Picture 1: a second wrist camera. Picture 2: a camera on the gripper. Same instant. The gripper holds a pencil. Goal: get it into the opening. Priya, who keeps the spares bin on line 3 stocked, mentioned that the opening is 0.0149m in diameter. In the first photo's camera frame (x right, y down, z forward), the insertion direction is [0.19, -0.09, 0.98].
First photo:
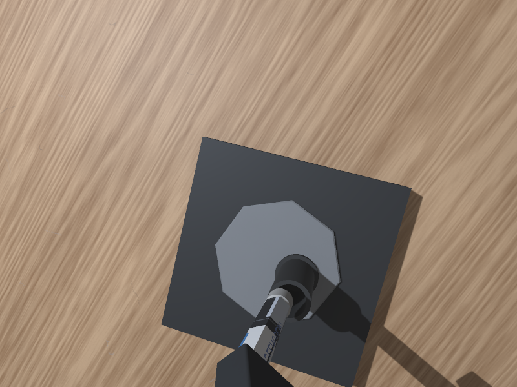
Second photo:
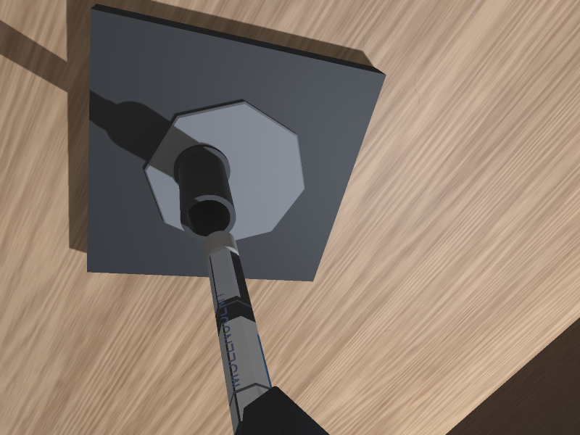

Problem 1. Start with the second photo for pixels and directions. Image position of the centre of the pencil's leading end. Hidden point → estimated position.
(219, 241)
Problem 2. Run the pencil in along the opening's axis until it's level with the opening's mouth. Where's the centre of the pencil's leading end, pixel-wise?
(216, 226)
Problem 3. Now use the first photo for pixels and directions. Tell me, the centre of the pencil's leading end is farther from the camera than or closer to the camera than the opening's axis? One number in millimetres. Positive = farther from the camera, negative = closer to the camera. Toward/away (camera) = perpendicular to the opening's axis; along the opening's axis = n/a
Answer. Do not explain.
-2.8
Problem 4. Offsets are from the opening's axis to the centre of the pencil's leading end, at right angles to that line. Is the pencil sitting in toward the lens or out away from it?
in
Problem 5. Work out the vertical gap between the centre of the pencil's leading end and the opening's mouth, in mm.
9.0 mm
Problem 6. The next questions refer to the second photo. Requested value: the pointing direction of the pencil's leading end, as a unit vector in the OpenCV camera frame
[-0.25, -0.56, 0.79]
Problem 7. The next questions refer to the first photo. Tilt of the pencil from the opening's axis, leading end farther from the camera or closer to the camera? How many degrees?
farther, 1.4°
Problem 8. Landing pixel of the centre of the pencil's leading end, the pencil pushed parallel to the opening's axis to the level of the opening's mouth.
(283, 292)
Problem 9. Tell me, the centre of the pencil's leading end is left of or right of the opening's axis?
left
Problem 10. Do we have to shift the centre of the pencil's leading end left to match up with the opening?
no
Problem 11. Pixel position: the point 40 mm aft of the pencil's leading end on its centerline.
(260, 343)
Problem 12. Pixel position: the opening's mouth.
(289, 301)
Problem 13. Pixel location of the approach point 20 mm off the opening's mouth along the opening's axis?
(283, 320)
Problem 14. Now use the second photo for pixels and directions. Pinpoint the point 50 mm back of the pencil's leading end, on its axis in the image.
(245, 368)
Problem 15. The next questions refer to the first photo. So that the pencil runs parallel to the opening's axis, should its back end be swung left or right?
right
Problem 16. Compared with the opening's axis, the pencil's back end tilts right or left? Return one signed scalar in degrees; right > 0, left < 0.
-2.1
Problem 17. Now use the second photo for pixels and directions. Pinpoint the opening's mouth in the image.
(208, 218)
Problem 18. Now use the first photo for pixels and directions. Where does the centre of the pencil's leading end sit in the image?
(280, 300)
